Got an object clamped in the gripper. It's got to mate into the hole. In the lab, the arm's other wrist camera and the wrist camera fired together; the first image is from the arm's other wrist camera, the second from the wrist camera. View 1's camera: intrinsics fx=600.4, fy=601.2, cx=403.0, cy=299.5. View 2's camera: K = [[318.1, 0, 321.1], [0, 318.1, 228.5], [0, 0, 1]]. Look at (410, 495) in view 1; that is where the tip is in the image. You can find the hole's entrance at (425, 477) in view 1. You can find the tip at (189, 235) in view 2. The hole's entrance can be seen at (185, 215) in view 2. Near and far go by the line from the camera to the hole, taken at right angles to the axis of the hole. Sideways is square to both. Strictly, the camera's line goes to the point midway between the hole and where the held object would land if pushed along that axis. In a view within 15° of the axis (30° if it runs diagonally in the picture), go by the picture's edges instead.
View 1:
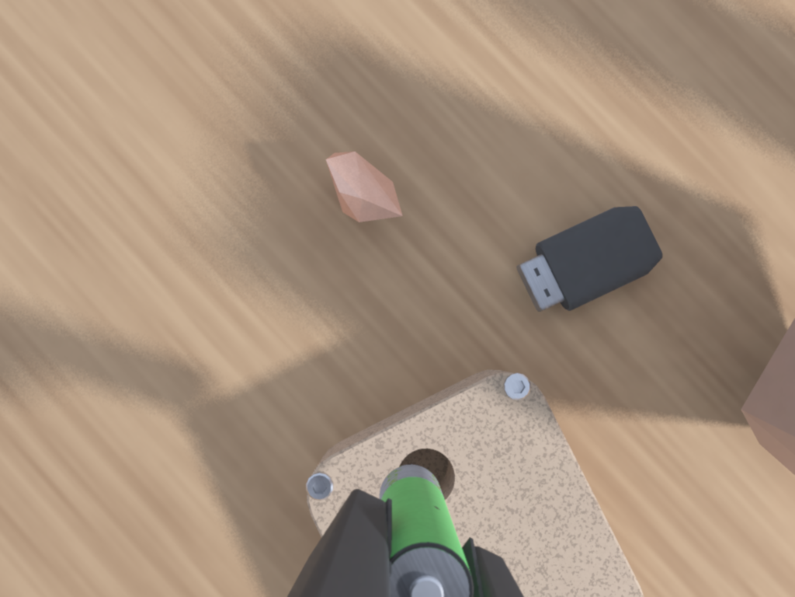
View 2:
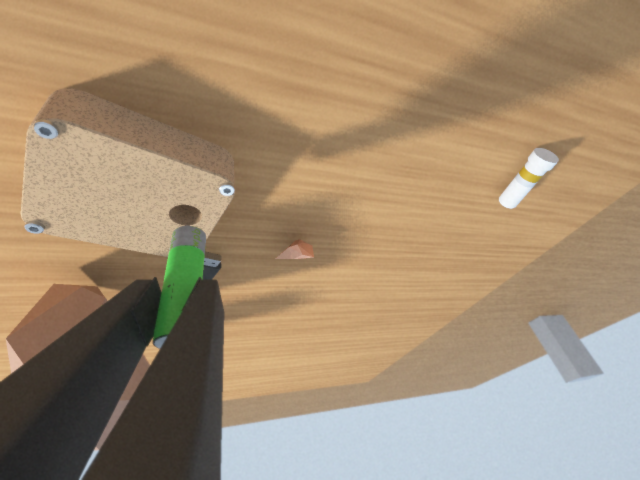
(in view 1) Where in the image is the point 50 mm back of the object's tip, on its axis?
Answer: (426, 591)

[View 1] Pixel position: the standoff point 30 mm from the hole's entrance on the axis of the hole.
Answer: (434, 509)

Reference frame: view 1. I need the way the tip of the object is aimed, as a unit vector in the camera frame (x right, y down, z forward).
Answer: [-0.04, 0.04, 1.00]

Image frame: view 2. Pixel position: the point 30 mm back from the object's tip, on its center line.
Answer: (181, 293)

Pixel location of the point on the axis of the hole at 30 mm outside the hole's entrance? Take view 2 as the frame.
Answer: (180, 266)

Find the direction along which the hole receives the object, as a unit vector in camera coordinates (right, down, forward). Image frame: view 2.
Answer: [-0.19, -0.76, 0.62]

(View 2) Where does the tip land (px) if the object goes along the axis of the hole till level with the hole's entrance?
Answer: (191, 210)

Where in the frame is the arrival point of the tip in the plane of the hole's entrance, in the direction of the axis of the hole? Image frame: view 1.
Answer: (408, 480)

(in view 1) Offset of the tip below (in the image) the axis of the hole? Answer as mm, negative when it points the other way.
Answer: 0.6

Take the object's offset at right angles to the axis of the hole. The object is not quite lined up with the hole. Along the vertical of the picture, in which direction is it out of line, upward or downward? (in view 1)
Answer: Downward

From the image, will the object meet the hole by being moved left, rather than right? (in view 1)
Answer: No

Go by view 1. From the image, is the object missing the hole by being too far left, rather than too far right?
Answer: Yes

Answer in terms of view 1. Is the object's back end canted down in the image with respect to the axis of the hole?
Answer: Yes

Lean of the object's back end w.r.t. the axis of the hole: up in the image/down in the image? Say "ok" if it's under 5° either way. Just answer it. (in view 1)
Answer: ok

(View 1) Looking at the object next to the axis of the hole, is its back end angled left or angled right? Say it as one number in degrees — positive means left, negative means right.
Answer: -1

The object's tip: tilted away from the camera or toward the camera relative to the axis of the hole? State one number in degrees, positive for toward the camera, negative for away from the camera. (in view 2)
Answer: -1
